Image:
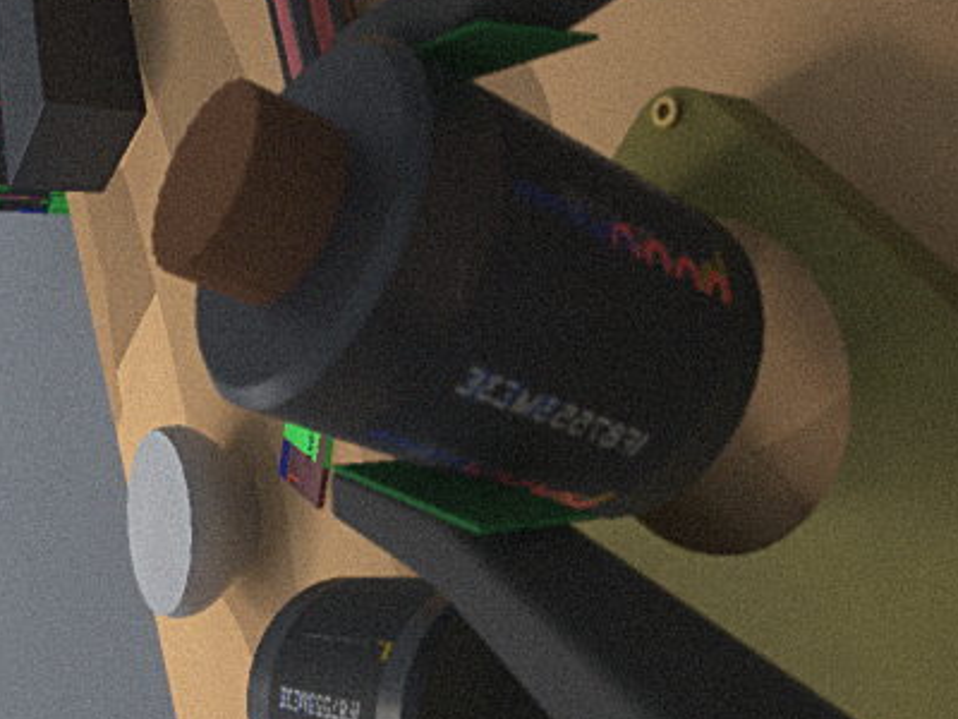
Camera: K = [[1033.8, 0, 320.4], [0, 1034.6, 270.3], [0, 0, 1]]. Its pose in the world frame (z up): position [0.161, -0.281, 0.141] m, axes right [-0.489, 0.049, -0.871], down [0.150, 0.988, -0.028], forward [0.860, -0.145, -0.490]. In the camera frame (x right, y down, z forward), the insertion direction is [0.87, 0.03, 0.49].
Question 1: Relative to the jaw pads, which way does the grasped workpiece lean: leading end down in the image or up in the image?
Down
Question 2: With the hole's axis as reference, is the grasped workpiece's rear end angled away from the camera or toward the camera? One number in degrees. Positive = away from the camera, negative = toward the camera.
-3
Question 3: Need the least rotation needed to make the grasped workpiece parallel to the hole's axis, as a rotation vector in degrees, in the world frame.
[-18, 4, 0]
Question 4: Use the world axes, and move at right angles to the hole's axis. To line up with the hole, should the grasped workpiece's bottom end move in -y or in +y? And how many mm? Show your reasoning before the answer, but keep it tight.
Move down in the image ≈ 3.8 mm, along [0.04, 1.00, 0.00]
Move away from the camera ≈ -4.8 mm, along [1.00, -0.04, 0.00]
y: 3.8 × 1.0 + -4.8 × -0.04 = 4.0 mm
Answer: +y, 4.0 mm
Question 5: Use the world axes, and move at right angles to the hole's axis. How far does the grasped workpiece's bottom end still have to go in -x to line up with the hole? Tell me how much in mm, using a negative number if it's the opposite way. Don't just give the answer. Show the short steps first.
Move down in the image ≈ 3.8 mm, along [0.04, 1.00, 0.00]
Move away from the camera ≈ -4.8 mm, along [1.00, -0.04, 0.00]
x: 3.8 × 0.04 + -4.8 × 1.0 = -4.6 mm
Answer: 4.6
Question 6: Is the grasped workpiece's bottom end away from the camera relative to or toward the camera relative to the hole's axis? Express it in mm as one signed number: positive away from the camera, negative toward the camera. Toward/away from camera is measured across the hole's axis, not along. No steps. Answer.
4.8
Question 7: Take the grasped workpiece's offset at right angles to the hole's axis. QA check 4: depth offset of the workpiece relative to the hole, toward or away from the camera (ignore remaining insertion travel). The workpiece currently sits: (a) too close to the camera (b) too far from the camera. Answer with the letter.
b
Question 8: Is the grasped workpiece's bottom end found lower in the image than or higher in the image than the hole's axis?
Higher
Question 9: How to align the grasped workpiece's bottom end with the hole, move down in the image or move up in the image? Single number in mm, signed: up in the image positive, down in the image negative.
-3.8
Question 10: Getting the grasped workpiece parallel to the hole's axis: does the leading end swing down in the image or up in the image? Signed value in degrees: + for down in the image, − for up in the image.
-18
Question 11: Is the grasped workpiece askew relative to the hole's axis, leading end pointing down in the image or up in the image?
Down
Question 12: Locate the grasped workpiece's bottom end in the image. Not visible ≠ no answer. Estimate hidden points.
[627, 360]
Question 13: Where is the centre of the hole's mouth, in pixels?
[694, 384]
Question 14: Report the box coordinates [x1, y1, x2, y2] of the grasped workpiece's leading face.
[521, 221, 760, 508]
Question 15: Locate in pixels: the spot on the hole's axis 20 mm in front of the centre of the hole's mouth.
[594, 387]
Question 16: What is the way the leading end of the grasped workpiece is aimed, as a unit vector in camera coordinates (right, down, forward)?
[0.81, 0.33, 0.48]
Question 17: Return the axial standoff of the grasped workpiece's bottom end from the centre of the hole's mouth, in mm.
8.4 mm
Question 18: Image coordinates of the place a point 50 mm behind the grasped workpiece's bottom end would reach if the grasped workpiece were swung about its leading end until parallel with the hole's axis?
[338, 365]
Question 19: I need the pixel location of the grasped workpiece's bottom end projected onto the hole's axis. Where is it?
[653, 385]
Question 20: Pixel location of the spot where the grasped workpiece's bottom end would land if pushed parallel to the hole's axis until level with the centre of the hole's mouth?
[667, 359]
